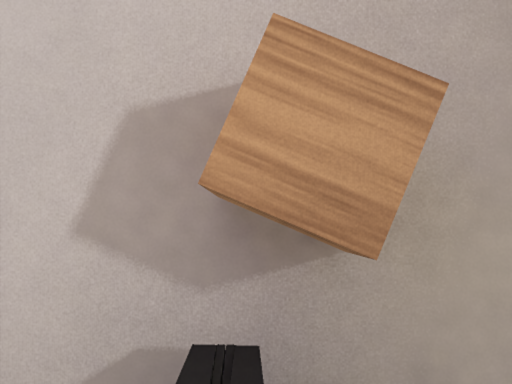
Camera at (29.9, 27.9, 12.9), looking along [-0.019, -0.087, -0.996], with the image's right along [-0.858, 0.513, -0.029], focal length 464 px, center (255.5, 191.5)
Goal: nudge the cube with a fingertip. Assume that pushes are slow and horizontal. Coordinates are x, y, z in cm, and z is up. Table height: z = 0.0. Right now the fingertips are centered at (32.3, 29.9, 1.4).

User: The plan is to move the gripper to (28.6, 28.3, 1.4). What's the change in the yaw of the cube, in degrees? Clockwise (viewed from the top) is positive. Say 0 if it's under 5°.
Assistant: -18
